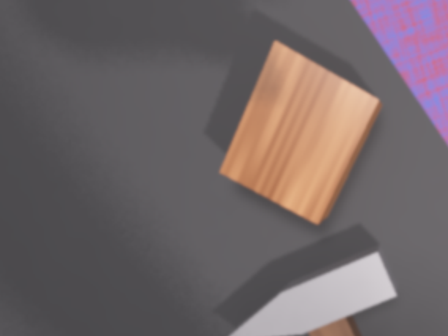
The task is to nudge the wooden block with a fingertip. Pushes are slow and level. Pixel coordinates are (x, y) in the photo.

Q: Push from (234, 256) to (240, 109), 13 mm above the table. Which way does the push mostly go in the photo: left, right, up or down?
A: up

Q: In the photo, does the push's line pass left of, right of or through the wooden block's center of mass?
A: Left of it

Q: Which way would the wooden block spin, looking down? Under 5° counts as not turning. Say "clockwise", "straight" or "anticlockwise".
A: clockwise
